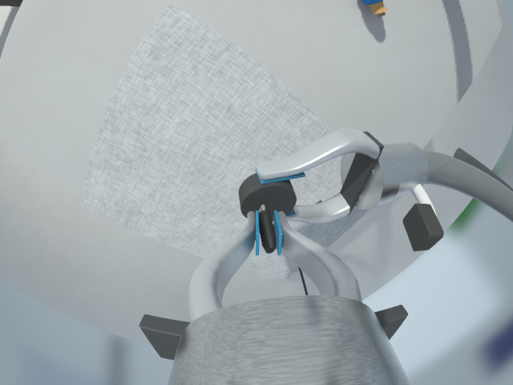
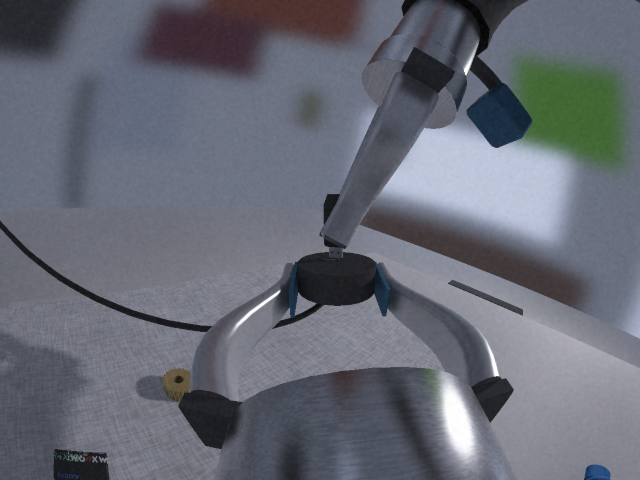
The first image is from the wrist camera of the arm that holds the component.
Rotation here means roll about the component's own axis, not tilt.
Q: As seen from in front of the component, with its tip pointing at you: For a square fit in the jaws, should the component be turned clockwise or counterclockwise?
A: clockwise
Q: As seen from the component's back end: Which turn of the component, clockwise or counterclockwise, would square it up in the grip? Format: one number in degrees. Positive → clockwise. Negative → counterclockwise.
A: -18.3
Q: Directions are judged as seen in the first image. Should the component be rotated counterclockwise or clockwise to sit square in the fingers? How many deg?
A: counterclockwise, 18.3°
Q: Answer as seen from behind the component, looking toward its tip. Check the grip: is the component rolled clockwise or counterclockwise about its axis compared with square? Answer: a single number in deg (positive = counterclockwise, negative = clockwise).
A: -18.3
